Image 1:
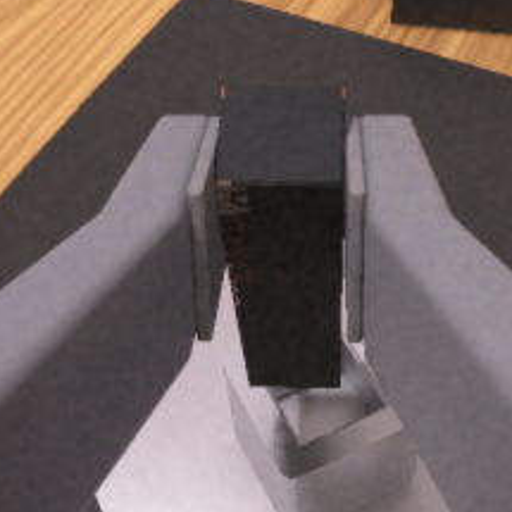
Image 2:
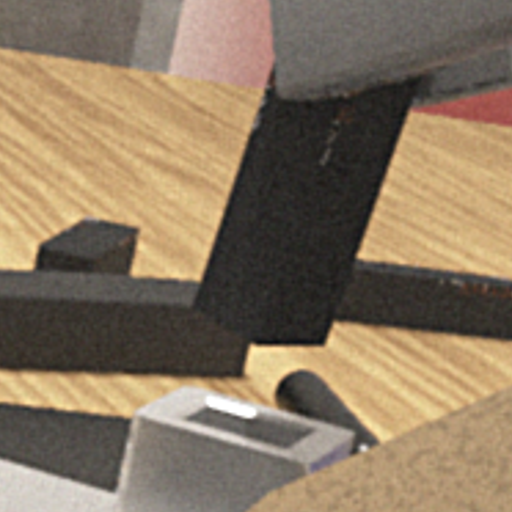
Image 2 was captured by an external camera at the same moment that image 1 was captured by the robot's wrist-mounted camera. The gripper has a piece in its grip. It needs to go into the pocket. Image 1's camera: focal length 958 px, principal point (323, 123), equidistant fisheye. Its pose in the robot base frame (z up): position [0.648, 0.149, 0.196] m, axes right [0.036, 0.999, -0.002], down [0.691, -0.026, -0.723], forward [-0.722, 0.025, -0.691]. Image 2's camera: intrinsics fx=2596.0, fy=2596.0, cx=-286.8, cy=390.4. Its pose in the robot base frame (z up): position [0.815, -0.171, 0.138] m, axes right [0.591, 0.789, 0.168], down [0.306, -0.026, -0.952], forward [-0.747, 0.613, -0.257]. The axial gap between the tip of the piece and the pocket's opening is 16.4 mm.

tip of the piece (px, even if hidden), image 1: (296, 348)
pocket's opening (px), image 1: (322, 387)
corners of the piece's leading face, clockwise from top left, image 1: (256, 310), (338, 311), (337, 387), (252, 385)
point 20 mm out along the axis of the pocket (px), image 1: (322, 328)
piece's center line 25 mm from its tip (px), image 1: (291, 277)
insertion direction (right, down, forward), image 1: [0.00, 0.72, 0.69]
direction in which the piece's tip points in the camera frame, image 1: [0.01, 0.62, 0.78]
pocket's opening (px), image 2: (246, 422)
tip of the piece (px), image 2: (257, 327)
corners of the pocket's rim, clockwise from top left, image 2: (177, 417), (210, 399), (312, 428), (283, 447)
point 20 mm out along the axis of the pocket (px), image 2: (273, 303)
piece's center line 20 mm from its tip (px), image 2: (298, 210)
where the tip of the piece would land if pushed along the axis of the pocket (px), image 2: (234, 427)
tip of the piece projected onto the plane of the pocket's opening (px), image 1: (298, 395)
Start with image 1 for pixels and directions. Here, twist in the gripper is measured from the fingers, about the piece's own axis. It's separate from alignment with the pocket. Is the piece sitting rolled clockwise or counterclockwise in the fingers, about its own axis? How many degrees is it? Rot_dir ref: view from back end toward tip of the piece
1.2 degrees clockwise
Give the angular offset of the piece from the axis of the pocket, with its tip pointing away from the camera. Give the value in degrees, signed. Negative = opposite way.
+7.8
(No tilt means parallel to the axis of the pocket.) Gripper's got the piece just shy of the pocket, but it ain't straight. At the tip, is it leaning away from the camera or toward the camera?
Away
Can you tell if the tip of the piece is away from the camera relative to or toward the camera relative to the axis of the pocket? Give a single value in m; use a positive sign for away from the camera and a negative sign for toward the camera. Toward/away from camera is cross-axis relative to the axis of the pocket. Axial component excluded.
-0.0016
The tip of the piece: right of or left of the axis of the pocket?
left
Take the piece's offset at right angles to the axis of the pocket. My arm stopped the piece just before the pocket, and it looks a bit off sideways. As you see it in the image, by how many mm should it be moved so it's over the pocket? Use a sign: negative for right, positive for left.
-4.5 mm
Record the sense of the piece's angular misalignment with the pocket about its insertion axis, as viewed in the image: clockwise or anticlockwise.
clockwise
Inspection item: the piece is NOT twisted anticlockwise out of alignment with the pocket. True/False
True
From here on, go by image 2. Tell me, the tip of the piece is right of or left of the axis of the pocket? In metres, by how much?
0.0016 m left
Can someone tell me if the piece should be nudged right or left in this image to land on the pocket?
It should be nudged right.
